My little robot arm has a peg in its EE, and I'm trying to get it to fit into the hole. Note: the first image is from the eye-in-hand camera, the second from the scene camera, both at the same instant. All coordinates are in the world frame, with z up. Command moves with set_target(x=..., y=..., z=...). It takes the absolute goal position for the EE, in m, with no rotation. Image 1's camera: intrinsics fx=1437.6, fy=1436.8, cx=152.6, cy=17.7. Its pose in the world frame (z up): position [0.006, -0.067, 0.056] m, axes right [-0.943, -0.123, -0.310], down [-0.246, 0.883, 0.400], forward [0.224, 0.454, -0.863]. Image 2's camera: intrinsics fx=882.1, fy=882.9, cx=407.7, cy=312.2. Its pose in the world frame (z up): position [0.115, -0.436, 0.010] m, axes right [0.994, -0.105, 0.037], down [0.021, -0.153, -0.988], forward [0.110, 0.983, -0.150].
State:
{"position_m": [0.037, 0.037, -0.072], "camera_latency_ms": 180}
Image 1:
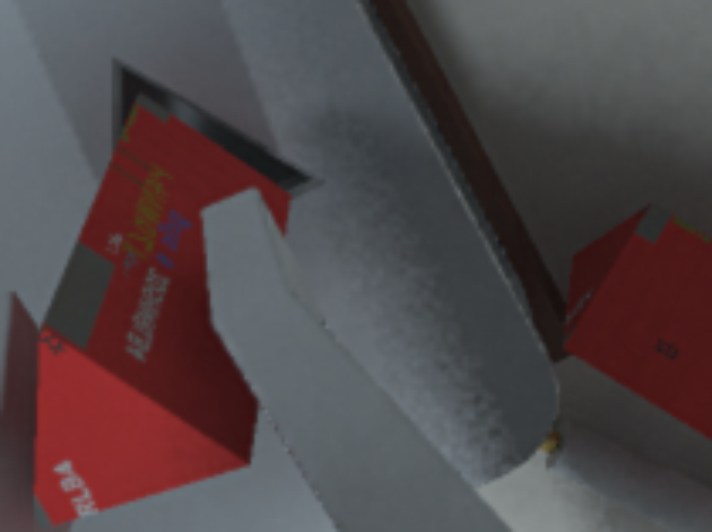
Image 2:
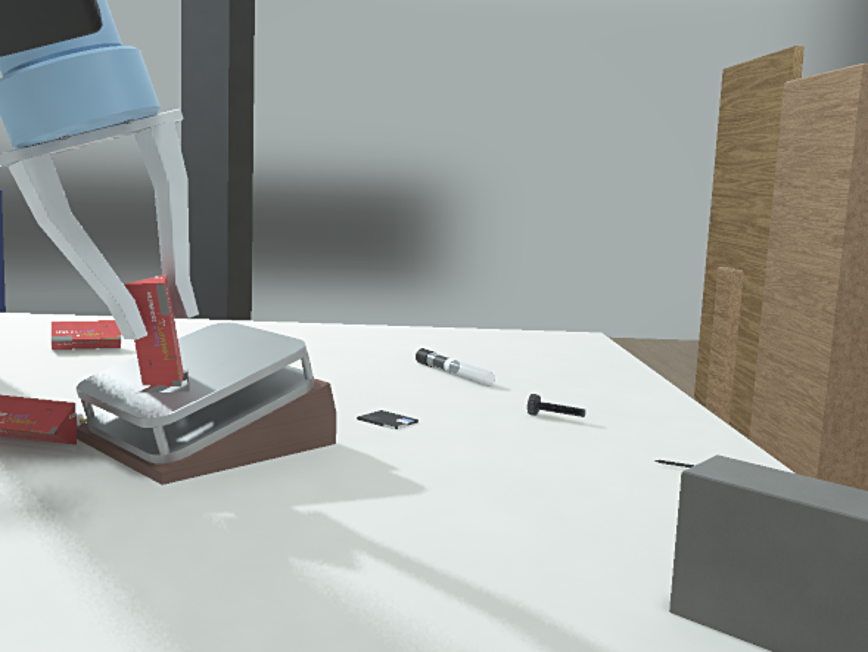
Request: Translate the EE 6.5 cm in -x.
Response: set_target(x=-0.028, y=0.037, z=-0.072)
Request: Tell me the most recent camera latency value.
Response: 180 ms
